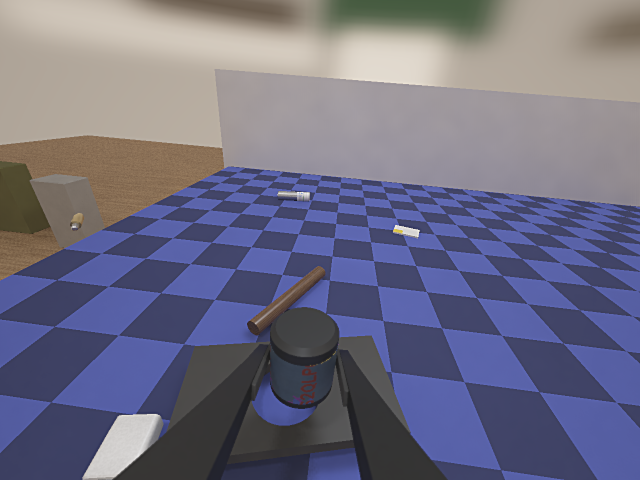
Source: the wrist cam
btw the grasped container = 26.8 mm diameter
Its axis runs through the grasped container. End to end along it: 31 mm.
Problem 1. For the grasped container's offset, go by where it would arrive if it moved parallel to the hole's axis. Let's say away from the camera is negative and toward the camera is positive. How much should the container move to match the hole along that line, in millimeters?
-9.7 mm

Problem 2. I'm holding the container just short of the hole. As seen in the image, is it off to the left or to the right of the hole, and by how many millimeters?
To the right, 6.5 mm

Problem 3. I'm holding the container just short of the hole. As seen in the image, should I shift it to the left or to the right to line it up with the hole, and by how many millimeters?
To the left, 6.5 mm

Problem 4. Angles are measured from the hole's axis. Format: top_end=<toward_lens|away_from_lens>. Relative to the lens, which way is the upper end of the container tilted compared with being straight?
top_end=away_from_lens

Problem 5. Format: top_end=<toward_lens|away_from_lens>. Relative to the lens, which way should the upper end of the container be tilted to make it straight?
top_end=toward_lens

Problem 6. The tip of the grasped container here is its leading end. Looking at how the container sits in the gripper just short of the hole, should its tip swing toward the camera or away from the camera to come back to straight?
Its tip should swing 4° away from the camera.
